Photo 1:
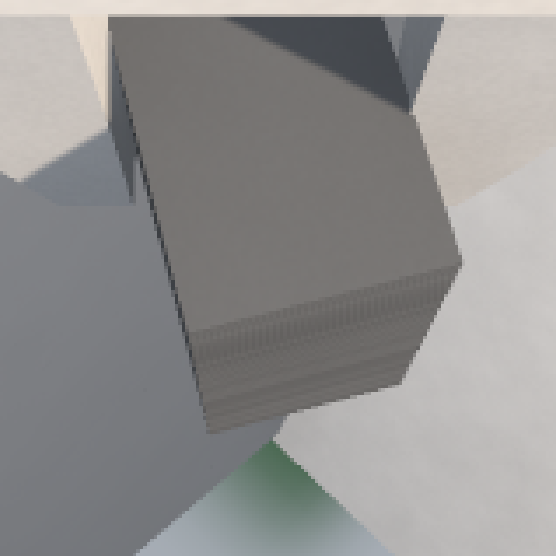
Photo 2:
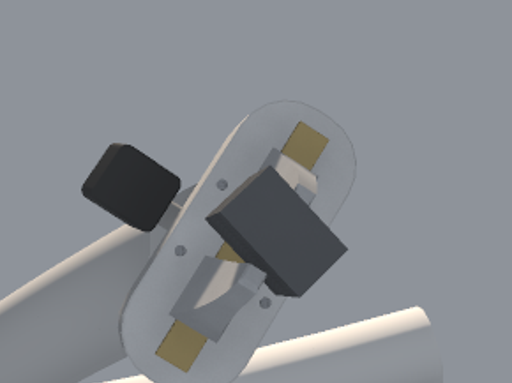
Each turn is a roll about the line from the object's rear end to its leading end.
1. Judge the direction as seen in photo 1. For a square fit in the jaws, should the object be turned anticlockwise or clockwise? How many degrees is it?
15° clockwise
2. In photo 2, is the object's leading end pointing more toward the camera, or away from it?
Toward
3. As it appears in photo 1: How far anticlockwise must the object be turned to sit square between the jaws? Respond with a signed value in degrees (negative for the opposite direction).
-15
